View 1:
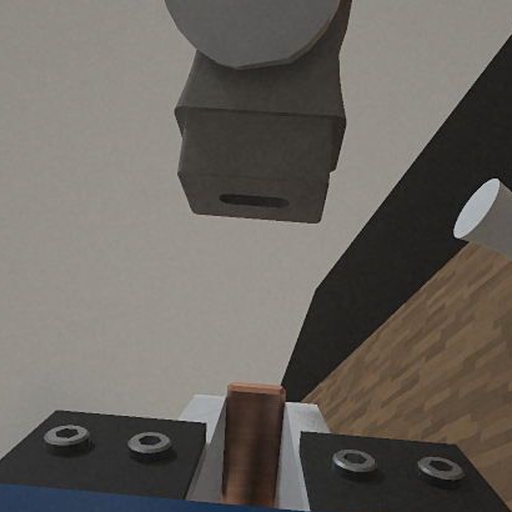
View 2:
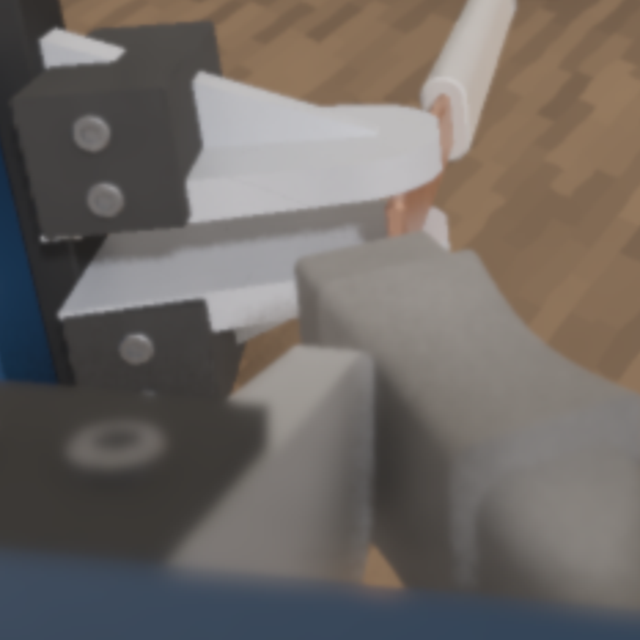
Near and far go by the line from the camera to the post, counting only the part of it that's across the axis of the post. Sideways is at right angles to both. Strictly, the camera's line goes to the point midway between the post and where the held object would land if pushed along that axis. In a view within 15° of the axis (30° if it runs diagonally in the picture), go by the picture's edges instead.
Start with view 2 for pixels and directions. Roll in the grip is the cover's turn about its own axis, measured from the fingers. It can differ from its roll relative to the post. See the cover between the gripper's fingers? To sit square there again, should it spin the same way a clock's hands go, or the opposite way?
It should spin the same way as a clock's hands, by 4°.
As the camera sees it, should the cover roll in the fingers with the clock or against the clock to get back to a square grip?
with the clock
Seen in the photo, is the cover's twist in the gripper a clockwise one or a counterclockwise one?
It's a counterclockwise twist.
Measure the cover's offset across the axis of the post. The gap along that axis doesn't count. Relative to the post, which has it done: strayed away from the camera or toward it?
toward
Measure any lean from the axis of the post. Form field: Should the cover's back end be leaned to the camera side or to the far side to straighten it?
The back end should be leaned 14° to the far side.
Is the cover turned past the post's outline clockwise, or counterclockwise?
clockwise
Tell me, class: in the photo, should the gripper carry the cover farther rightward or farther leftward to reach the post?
It should carry it farther leftward.
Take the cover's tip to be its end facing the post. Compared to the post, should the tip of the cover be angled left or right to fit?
Right.
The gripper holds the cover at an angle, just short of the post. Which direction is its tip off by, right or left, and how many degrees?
Left, 30 degrees
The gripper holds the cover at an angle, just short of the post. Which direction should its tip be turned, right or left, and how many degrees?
Right, 30 degrees
